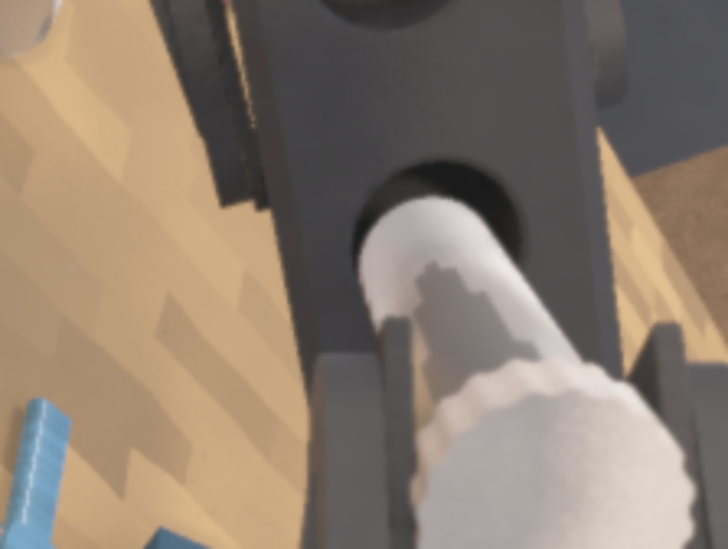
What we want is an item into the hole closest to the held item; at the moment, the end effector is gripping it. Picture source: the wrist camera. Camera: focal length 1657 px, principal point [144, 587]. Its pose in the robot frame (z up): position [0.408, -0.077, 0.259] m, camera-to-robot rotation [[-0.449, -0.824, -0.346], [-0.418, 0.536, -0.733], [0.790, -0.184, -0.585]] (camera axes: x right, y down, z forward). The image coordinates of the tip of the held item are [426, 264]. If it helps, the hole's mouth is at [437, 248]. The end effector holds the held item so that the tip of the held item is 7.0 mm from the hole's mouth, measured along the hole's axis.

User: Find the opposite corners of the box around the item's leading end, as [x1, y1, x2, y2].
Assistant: [365, 203, 488, 323]
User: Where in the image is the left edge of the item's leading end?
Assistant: [365, 263]
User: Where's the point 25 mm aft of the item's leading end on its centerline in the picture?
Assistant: [462, 335]
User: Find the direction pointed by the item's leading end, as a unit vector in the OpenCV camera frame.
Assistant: [0.04, -0.40, 0.91]
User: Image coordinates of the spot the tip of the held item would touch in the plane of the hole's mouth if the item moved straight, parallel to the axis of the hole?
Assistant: [418, 247]
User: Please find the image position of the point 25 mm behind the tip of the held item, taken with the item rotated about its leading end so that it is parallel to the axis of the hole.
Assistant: [464, 335]
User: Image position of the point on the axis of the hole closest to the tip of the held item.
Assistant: [446, 264]
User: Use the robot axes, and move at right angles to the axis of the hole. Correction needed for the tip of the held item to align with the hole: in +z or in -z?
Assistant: +z
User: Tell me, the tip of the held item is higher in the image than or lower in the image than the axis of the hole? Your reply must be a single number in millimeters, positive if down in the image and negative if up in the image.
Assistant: 0.0
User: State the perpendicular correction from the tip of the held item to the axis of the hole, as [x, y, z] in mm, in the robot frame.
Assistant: [-0.8, -0.7, 1.5]
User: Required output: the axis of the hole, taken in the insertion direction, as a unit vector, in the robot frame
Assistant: [0.00, -0.90, -0.43]
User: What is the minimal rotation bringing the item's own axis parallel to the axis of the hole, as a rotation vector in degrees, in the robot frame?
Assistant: [0, 0, 0]
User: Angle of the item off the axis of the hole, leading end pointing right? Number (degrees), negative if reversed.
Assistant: +0.5
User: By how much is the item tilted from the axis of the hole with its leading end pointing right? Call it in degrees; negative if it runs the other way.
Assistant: +0.5
